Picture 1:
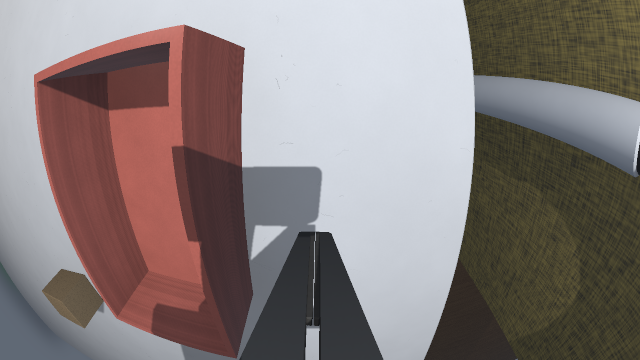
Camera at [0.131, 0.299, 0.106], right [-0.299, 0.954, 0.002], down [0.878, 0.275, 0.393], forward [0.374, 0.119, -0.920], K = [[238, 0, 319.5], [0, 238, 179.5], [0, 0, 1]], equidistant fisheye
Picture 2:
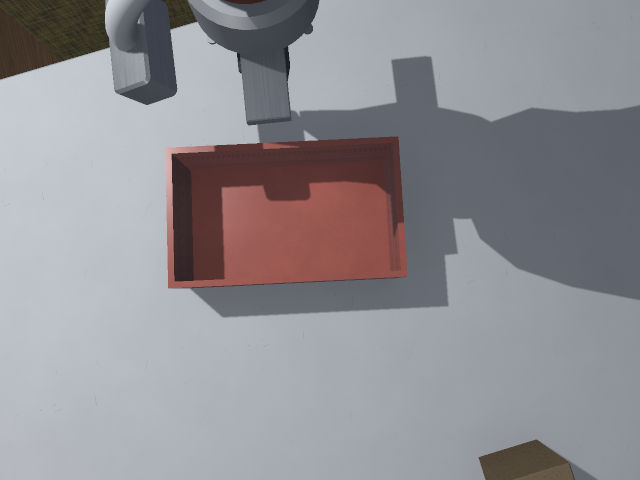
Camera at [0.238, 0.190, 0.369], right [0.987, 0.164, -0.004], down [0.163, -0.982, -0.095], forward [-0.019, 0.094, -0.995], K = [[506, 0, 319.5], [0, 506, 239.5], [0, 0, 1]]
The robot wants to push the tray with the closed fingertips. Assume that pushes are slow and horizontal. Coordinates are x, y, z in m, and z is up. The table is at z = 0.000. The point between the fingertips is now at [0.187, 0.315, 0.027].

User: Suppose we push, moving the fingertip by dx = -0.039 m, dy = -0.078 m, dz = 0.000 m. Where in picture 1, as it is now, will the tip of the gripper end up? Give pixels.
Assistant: [150, 93]

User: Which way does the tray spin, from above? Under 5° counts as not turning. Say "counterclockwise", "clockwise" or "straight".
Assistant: counterclockwise

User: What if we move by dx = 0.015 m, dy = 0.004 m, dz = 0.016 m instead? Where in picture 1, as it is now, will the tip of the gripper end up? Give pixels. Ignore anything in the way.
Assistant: [314, 289]
